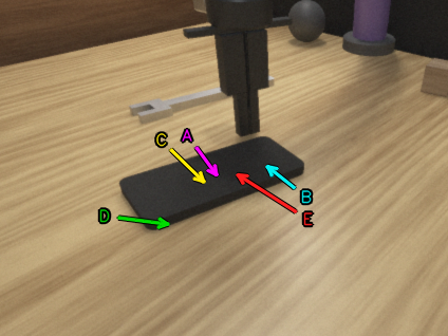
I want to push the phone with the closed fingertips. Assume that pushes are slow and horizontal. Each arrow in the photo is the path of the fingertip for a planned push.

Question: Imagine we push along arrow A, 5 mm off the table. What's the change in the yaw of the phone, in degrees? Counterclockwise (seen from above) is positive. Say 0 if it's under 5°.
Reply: 0
